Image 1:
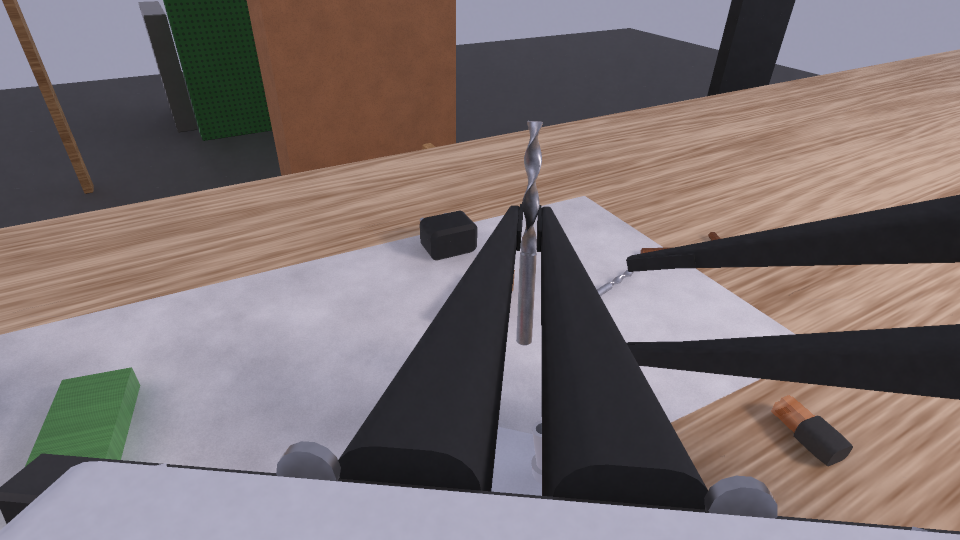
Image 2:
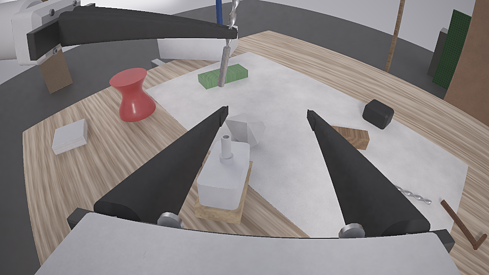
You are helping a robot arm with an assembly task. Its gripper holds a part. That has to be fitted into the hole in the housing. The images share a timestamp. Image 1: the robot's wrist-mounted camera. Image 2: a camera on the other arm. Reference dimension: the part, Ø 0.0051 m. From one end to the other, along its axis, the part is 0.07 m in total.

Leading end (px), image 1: (524, 342)
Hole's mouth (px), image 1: (543, 428)
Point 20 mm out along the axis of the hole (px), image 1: (538, 388)
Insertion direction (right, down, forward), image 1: [0.14, 0.86, 0.49]
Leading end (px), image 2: (220, 86)
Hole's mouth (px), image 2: (226, 136)
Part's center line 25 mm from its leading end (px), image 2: (225, 55)
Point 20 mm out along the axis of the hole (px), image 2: (225, 114)
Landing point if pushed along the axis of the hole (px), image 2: (221, 135)
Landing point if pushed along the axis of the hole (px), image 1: (535, 435)
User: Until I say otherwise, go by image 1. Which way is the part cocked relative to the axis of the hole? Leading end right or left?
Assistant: Left
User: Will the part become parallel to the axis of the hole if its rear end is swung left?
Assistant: Yes
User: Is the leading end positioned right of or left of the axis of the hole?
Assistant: Left
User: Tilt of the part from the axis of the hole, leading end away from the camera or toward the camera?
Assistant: Toward
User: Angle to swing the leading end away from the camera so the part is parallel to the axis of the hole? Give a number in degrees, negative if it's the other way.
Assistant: 8
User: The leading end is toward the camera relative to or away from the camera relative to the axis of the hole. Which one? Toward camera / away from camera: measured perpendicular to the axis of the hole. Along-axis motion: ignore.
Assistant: Toward
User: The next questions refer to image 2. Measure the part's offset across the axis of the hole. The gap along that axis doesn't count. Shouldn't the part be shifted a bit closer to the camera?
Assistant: Yes
